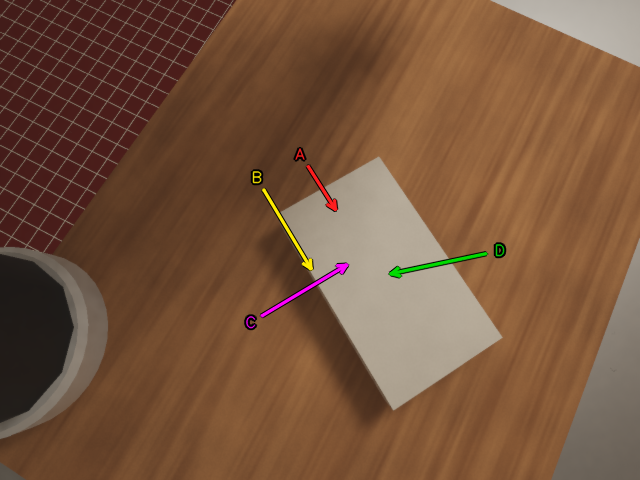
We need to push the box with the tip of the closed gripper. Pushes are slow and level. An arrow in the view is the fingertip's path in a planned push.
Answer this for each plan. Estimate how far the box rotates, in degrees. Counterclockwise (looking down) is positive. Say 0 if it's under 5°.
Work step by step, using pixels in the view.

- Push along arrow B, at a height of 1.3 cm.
Center of mass: (381, 276)
Path: (263, 189) to (311, 268)
Looking along the push, its line passes 3.0 cm right of the center of mass.
Pushing on the right turns it counterclockwise.
Answer: 22
